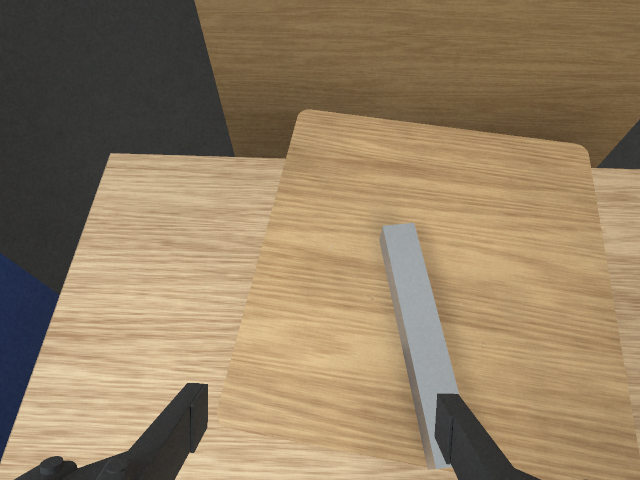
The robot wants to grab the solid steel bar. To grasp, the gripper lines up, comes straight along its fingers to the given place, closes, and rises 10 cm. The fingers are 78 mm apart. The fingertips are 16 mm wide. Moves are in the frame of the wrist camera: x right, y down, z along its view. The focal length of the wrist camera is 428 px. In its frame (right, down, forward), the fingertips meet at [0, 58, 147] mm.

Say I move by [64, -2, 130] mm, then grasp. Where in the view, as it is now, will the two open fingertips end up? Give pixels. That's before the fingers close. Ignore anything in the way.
[359, 325] and [480, 329]

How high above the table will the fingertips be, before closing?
20 mm

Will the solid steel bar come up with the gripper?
Yes
